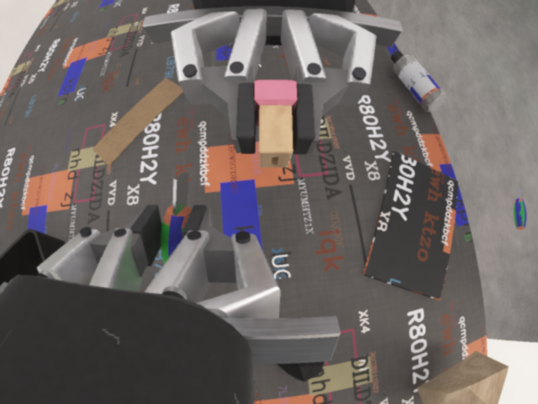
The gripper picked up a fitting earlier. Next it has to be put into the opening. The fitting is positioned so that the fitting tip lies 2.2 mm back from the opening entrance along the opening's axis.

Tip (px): (180, 175)
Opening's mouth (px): (274, 161)
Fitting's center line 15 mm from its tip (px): (179, 212)
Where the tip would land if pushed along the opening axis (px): (181, 169)
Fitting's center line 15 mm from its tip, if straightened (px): (179, 217)
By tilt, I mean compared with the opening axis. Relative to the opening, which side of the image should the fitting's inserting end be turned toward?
Left
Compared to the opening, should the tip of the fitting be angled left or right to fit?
Left.
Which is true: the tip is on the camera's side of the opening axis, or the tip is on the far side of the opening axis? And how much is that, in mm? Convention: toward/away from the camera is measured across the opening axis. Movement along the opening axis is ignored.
15.6 mm to the far side
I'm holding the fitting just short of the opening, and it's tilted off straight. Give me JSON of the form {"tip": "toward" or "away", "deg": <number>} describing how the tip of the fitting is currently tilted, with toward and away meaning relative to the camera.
{"tip": "toward", "deg": 34}
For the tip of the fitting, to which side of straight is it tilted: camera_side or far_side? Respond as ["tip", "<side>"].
["tip", "camera_side"]
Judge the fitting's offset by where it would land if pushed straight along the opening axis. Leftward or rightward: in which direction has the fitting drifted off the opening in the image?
Leftward
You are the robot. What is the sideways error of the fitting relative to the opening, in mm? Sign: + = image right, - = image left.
-31.2 mm
